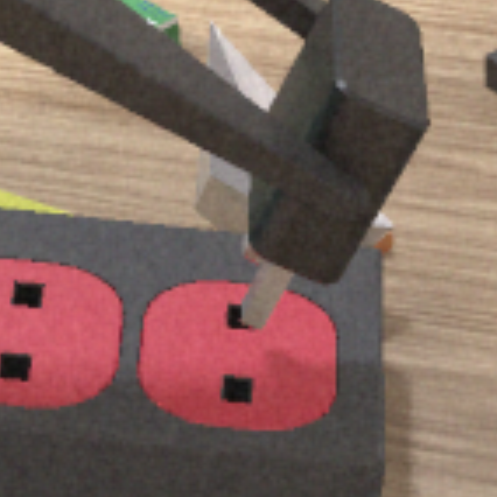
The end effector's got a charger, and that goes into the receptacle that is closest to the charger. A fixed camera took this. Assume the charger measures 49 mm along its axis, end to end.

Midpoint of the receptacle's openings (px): (239, 352)
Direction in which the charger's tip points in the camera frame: [-0.46, 0.72, 0.52]
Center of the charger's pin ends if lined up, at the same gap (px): (248, 275)
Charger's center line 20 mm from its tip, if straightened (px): (262, 187)
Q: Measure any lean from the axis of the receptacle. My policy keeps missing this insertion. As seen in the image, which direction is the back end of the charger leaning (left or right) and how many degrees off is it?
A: Right, 20 degrees
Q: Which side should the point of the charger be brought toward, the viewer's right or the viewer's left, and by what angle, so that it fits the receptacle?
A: The viewer's right, 20°
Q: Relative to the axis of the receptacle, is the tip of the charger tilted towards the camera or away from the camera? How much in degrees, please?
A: 5° towards
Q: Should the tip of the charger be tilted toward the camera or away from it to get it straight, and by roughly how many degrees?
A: Away from the camera, 5°
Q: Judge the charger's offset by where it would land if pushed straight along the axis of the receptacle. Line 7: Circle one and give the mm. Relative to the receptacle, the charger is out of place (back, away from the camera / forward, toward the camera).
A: Forward, toward the camera, 2.9 mm
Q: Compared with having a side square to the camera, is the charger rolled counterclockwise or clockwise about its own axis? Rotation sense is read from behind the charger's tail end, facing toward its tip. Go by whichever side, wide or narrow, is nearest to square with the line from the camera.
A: Counterclockwise
